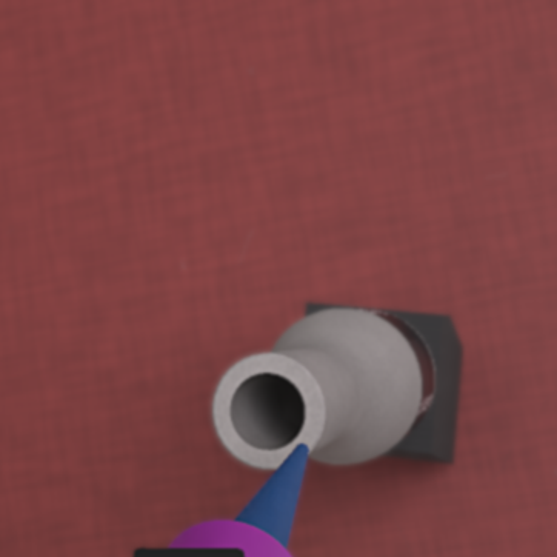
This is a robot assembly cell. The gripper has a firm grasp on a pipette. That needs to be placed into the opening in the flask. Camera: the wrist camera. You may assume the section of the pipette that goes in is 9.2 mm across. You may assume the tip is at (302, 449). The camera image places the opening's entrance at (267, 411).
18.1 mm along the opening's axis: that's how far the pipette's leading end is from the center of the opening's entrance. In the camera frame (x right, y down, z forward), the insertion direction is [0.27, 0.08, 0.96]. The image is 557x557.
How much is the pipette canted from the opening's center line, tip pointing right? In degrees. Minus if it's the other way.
2

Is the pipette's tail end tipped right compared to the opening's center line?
No

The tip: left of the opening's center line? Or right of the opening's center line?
Right

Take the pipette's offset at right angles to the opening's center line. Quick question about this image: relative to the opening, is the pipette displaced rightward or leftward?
It's displaced rightward.

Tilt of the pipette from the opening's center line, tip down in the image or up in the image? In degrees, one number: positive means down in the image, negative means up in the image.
-17

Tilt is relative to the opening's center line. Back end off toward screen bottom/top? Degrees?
Toward screen bottom, 17°

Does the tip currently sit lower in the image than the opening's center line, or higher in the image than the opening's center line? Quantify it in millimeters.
Lower, 4 mm
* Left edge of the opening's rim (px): (230, 410)
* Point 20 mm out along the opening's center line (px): (237, 421)
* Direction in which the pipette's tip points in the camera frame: [0.29, -0.22, 0.93]
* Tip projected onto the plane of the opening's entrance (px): (324, 437)
